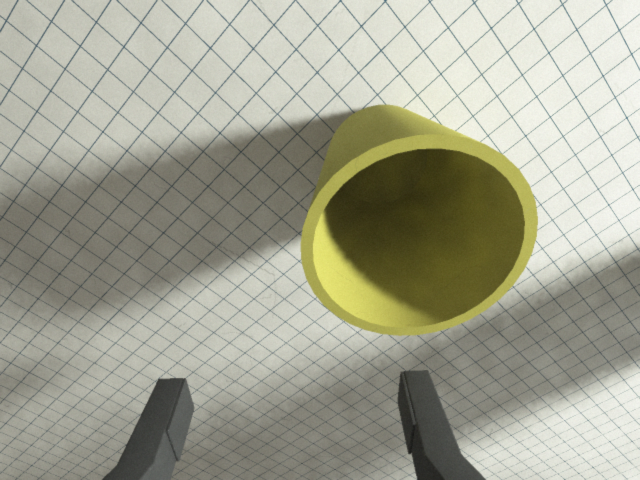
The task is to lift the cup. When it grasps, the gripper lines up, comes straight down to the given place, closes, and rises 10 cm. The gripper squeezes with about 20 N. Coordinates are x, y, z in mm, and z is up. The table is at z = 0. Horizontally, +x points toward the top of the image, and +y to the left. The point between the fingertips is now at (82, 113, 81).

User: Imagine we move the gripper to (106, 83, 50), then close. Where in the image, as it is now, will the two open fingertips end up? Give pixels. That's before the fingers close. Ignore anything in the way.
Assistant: (284, 278) and (472, 272)

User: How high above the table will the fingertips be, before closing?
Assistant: 50 mm

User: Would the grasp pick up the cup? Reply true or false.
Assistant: false
